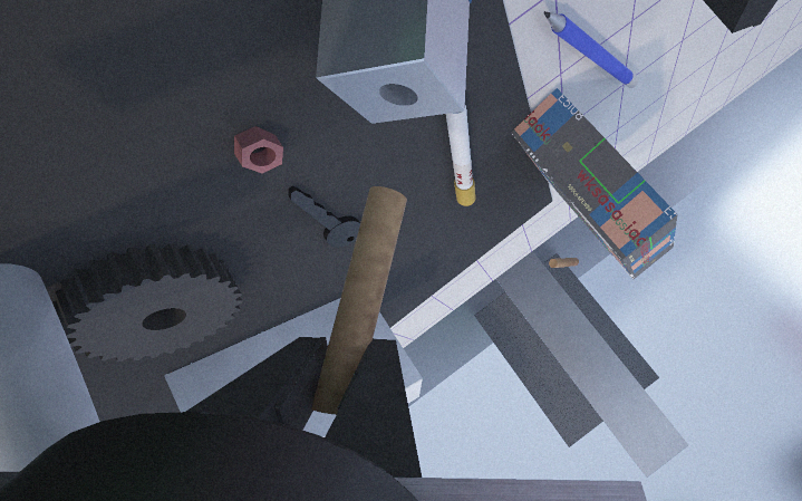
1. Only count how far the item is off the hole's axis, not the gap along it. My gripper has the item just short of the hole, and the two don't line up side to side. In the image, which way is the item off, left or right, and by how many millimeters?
Left, 1.0 mm
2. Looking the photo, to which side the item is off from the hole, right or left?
Left
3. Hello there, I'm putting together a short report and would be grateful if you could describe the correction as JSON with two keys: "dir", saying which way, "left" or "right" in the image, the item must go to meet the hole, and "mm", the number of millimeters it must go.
{"dir": "right", "mm": 1.0}
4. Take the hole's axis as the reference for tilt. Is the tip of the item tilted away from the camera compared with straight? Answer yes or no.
yes
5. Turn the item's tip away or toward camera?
toward
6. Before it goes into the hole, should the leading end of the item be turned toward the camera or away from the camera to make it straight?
toward
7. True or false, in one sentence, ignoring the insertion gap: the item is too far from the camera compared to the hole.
True, it is too far from the camera.
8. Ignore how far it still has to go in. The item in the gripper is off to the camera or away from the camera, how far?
Away from the camera, 2.7 mm.
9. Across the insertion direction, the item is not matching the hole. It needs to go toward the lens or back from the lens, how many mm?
Toward the lens, 2.7 mm.
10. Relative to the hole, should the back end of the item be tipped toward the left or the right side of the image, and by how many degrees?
Toward the right side, 10 degrees
